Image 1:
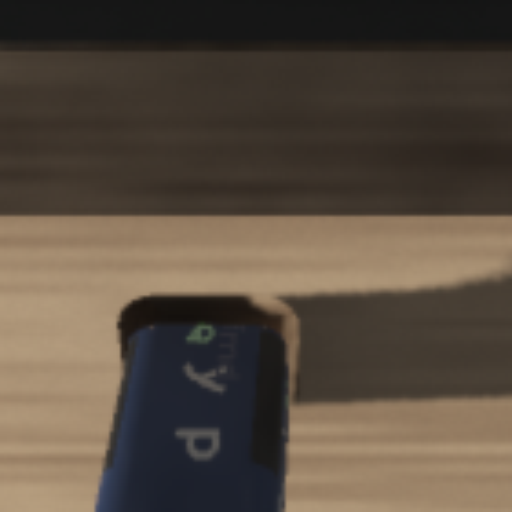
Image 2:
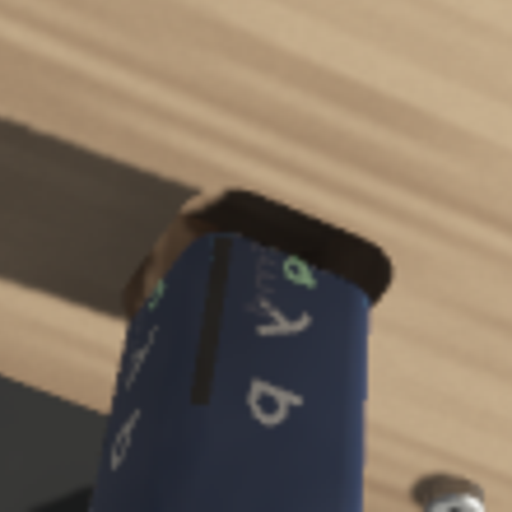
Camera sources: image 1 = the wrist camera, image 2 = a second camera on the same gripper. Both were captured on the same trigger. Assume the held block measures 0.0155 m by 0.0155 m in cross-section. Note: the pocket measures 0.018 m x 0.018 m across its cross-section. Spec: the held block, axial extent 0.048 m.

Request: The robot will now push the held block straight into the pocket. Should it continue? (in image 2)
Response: Yes. It's lined up and straight, so push it straight in.
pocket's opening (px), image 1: (210, 357)
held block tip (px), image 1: (211, 373)
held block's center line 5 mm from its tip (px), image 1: (204, 428)
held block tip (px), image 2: (248, 312)
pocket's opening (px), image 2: (257, 287)
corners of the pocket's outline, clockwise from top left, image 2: (208, 172), (414, 258), (302, 393), (103, 315)
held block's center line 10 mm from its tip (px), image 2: (230, 456)
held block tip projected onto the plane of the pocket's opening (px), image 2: (251, 288)
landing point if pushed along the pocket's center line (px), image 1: (213, 355)
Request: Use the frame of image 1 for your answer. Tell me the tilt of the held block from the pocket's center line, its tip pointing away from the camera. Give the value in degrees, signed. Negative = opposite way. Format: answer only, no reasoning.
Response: 0
